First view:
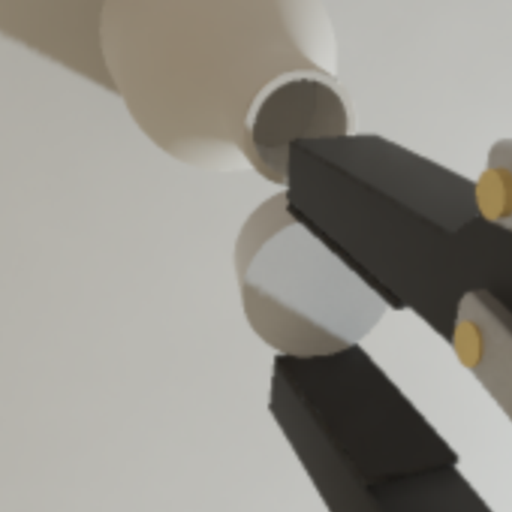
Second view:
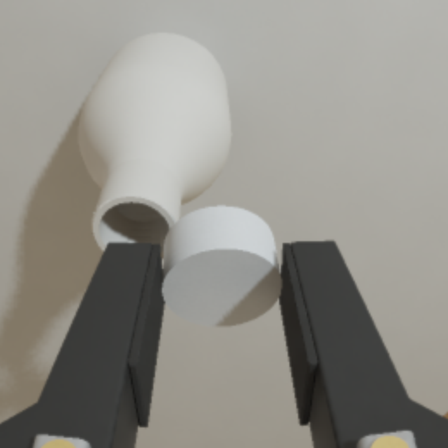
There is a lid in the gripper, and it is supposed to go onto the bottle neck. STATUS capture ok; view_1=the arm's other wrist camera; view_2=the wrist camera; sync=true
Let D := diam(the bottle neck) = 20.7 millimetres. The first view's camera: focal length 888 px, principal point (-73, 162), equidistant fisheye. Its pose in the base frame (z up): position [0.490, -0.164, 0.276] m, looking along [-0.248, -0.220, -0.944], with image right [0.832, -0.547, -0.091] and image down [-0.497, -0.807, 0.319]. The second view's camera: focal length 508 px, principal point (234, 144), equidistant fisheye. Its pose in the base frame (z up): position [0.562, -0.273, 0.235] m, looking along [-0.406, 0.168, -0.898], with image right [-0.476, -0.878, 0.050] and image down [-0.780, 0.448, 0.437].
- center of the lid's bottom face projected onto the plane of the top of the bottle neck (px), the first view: (294, 238)
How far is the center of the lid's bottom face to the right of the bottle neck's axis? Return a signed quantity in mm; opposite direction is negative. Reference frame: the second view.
19.5
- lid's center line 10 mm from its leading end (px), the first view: (315, 281)
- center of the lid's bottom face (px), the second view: (219, 247)
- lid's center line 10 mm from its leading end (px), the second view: (221, 280)
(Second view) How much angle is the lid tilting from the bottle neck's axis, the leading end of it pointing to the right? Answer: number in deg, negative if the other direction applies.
-2
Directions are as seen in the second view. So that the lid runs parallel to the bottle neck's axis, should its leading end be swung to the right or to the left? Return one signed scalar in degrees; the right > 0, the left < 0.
2
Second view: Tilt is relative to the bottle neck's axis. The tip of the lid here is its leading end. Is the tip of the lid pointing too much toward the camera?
Yes
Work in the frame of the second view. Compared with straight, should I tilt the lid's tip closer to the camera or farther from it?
Farther from the camera.
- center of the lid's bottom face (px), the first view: (304, 253)
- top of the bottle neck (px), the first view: (301, 128)
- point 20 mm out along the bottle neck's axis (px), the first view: (341, 168)
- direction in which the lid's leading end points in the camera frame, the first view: [0.20, -0.35, 0.92]
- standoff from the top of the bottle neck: 6.2 mm
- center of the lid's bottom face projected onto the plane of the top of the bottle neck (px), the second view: (218, 231)
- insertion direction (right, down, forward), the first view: [0.09, -0.32, 0.94]
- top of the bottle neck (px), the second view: (134, 232)
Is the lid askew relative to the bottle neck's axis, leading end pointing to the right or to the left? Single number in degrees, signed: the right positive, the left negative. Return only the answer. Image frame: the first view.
7
